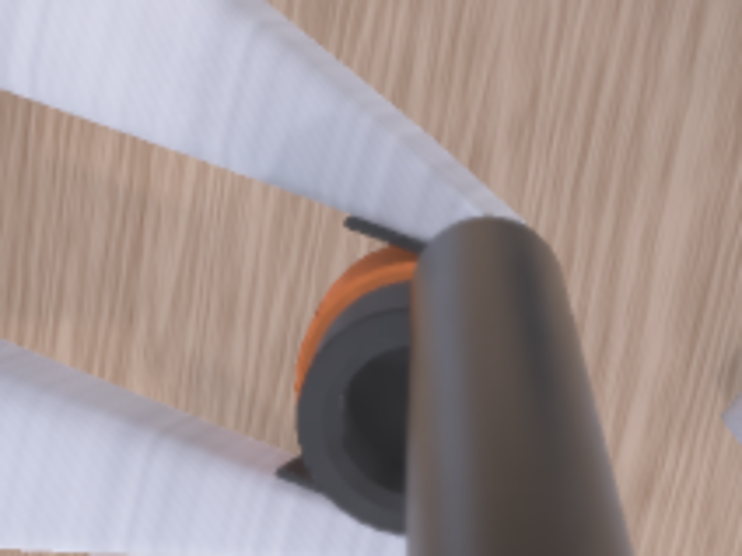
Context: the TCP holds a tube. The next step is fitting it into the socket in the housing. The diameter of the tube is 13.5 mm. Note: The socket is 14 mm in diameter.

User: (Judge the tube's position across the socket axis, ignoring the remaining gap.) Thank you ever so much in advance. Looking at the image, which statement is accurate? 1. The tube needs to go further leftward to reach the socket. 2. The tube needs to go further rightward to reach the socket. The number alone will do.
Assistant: 1
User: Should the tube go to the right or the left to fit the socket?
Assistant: It should go to the left.
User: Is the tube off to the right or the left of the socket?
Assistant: It's off to the right.
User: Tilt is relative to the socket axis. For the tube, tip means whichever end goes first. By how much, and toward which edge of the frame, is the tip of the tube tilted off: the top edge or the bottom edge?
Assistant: 3.2° toward the top edge
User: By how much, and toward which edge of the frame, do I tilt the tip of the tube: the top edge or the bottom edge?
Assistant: 3.2° toward the bottom edge
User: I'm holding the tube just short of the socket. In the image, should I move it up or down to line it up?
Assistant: down
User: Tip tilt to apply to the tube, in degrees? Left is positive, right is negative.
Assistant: -3.2°
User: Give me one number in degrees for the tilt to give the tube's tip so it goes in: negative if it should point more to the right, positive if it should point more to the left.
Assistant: -3.2°
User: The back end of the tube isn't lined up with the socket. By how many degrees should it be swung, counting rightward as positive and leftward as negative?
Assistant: -3.2°
